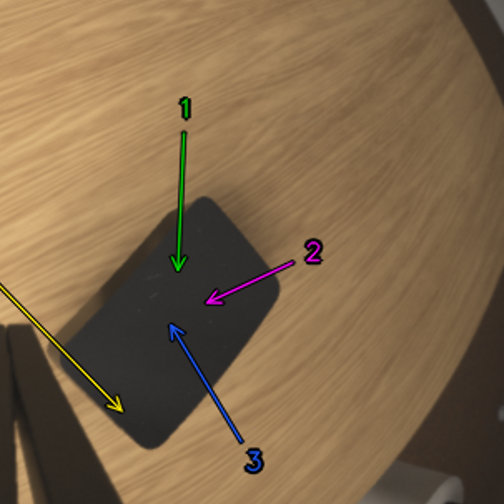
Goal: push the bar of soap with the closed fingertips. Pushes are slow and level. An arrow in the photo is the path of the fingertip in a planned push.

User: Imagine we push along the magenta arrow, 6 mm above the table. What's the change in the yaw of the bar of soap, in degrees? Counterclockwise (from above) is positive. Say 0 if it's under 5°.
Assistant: 0

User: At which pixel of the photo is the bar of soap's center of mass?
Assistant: (170, 321)

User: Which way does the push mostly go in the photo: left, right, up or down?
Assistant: left
